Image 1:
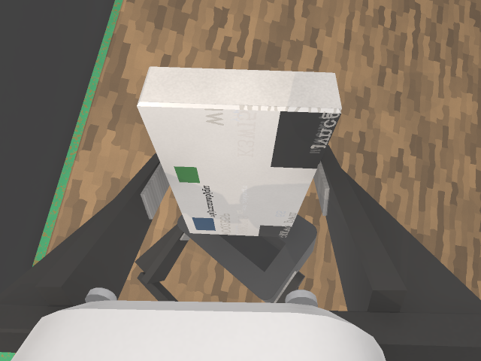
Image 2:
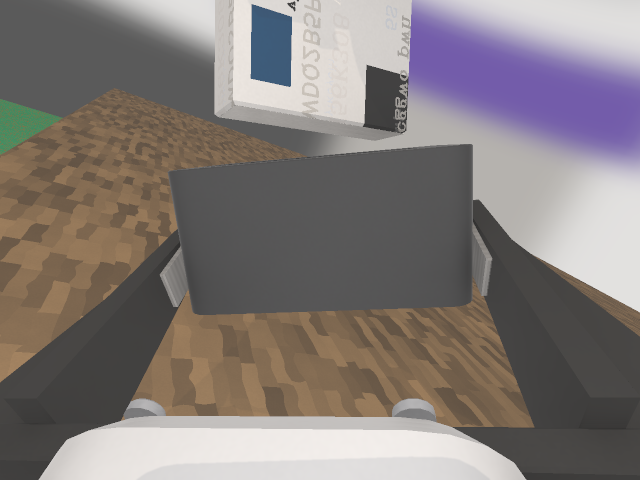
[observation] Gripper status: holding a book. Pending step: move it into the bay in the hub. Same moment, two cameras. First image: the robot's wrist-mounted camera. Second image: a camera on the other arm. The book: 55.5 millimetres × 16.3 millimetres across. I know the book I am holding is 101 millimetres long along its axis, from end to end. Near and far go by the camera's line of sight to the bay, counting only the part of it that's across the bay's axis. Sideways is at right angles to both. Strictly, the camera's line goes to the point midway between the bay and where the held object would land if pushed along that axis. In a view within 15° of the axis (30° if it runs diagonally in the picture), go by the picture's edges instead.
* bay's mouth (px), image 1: [236, 227]
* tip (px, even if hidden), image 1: [239, 222]
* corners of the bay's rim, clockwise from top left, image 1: [212, 189], [286, 243], [264, 272], [191, 213]
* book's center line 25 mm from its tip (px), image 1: [239, 203]
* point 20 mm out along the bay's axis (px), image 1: [229, 216]
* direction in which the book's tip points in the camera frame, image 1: [-0.01, 0.51, 0.86]
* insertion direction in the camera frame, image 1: [0.17, 0.45, 0.88]
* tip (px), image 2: [316, 125]
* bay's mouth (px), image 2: [310, 157]
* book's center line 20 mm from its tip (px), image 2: [318, 55]
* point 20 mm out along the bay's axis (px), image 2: [303, 85]
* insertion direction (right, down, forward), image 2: [0.09, 0.97, 0.23]
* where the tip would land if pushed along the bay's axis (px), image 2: [319, 156]
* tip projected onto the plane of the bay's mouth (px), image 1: [241, 227]
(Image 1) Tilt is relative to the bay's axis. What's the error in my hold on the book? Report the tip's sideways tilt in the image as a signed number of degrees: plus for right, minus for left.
-11°
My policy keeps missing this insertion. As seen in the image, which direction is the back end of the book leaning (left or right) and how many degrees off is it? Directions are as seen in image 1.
Right, 11 degrees
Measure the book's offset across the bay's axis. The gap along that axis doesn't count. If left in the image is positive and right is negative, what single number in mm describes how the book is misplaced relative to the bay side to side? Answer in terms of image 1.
-3 mm
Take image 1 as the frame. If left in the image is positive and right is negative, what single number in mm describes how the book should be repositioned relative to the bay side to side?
+3 mm
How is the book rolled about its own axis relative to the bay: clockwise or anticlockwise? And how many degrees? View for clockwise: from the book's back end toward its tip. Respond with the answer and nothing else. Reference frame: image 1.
anticlockwise, 38°
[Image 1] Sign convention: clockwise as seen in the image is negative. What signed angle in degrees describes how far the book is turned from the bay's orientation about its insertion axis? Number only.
38
